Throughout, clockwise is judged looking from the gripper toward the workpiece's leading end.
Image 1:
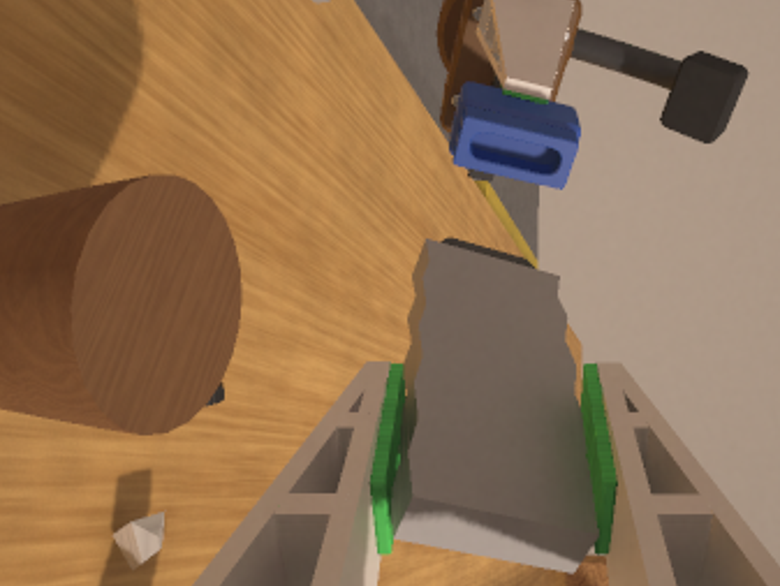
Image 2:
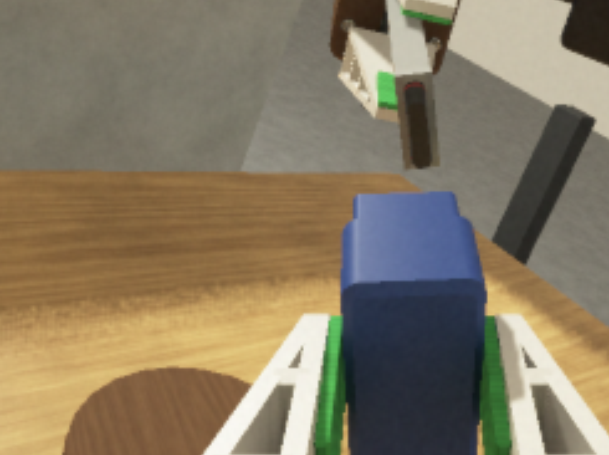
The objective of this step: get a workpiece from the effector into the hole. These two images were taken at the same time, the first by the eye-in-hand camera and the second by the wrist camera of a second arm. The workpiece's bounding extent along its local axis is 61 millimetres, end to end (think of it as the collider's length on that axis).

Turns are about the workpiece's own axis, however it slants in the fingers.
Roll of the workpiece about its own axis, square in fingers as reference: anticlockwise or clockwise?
clockwise

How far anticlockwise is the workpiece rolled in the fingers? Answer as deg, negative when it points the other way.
-20
